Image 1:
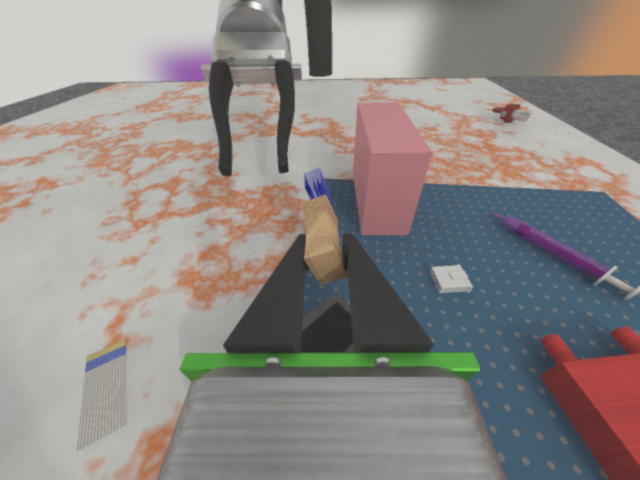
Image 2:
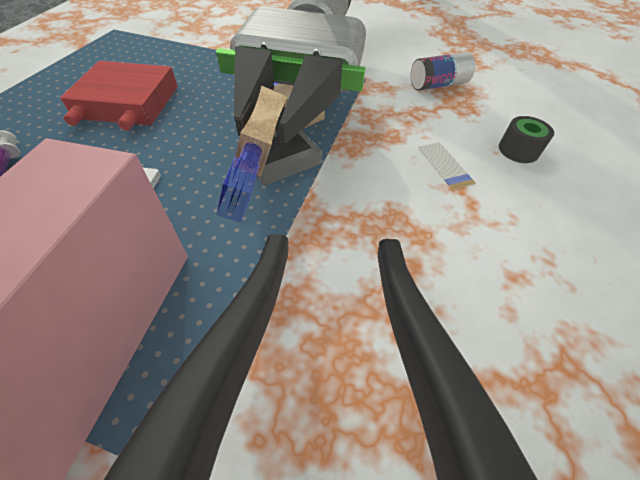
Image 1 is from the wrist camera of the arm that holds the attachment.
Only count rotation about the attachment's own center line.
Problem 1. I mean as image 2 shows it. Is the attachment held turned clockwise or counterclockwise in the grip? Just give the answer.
clockwise

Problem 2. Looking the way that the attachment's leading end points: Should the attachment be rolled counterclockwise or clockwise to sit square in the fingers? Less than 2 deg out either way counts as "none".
clockwise

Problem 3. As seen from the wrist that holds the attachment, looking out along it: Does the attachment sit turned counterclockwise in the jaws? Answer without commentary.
yes

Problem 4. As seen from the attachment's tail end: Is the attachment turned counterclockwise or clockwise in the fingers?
counterclockwise

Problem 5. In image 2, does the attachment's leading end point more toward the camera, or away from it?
toward
